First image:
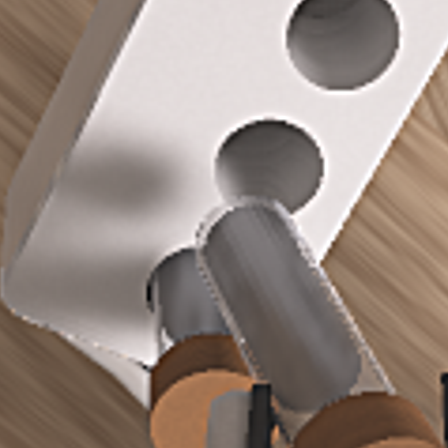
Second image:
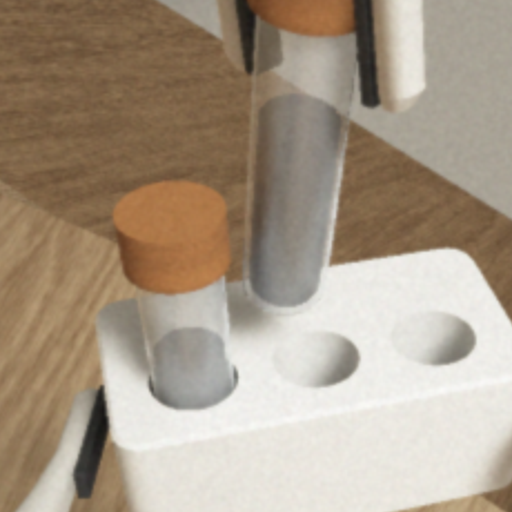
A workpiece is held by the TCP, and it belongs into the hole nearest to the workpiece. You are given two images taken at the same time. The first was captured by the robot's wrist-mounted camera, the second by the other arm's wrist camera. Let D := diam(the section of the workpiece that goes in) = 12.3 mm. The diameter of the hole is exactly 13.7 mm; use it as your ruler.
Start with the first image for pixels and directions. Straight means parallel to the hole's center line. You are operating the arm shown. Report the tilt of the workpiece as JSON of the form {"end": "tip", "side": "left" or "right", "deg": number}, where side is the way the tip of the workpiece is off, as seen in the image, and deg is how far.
{"end": "tip", "side": "left", "deg": 10}
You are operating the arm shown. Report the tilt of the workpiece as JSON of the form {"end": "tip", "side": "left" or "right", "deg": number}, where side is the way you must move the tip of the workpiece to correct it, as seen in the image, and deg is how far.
{"end": "tip", "side": "right", "deg": 10}
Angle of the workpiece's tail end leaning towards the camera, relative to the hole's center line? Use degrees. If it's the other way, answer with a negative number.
-1
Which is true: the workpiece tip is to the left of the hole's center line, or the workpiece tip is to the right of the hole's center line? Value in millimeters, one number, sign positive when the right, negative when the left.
-4.5
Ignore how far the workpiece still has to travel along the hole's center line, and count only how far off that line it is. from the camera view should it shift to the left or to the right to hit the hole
to the right
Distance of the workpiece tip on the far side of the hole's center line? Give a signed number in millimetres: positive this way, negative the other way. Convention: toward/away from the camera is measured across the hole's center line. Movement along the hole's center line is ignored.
1.9
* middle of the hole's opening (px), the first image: (269, 170)
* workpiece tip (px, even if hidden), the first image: (243, 238)
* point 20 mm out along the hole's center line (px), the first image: (284, 248)
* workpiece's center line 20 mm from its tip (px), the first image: (289, 323)
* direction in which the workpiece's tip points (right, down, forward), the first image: [-0.32, -0.55, 0.77]
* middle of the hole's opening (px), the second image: (316, 358)
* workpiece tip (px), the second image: (283, 288)
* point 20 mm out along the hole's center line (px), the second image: (313, 252)
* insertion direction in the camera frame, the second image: [-0.01, 0.72, 0.69]
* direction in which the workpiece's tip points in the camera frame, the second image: [-0.13, 0.63, 0.77]
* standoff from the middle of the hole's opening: 12.6 mm
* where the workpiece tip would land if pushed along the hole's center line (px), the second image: (286, 352)
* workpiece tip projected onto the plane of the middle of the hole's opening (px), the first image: (236, 189)
